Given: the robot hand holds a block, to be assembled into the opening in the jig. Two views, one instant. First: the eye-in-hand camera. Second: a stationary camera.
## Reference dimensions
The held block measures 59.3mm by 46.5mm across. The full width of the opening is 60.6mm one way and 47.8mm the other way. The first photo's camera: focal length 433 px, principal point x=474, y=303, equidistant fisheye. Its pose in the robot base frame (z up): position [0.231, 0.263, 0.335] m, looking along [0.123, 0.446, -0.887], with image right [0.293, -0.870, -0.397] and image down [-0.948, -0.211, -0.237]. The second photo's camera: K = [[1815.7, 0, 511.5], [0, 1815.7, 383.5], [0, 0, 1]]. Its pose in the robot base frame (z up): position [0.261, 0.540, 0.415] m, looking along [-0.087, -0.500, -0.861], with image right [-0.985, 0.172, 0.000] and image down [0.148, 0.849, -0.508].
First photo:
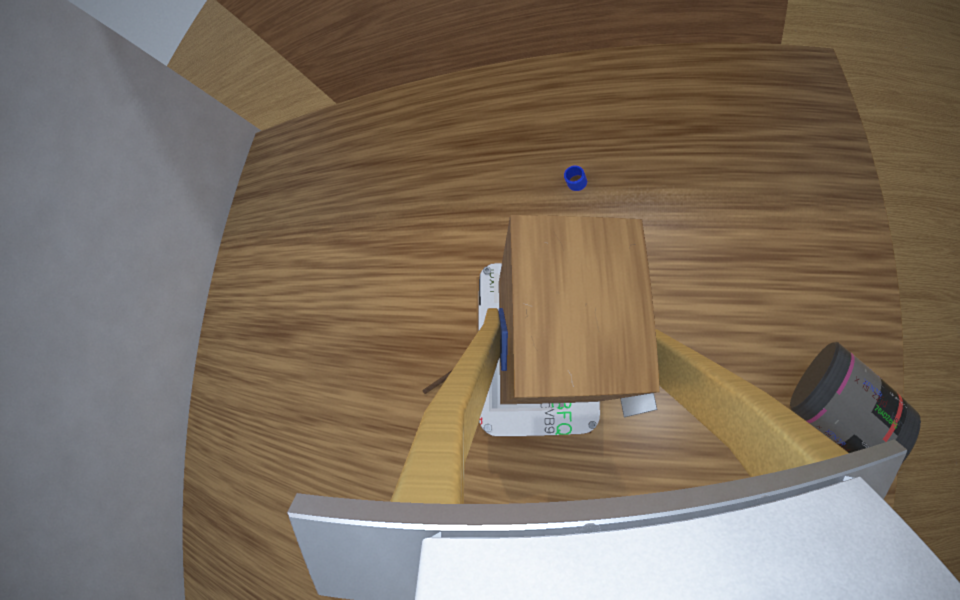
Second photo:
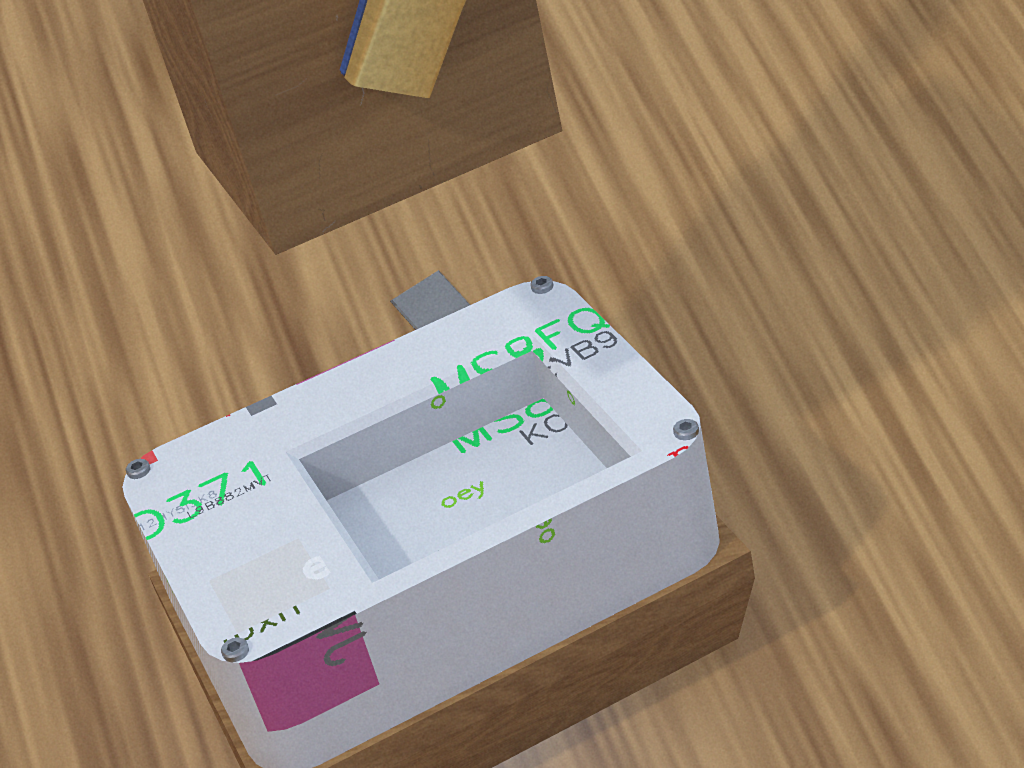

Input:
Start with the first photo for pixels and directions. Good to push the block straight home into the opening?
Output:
Yes. It's lined up and straight, so push it straight in.
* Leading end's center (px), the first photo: x=547, y=341
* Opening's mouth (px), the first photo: x=528, y=362
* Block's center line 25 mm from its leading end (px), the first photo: x=557, y=331
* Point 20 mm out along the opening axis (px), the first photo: x=531, y=357
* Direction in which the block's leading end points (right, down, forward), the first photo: [0.00, 0.26, 0.97]
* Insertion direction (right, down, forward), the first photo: [0.00, 0.26, 0.97]
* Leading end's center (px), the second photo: x=374, y=142
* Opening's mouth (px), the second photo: x=458, y=451
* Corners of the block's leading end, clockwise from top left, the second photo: x=196, y=153, x=459, y=44, x=562, y=131, x=275, y=255
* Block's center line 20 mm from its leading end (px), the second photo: x=348, y=52
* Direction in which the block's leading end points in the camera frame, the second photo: [0.19, 0.77, 0.61]
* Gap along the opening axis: 80.3 mm
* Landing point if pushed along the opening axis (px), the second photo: x=460, y=451
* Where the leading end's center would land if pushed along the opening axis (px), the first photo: x=527, y=362
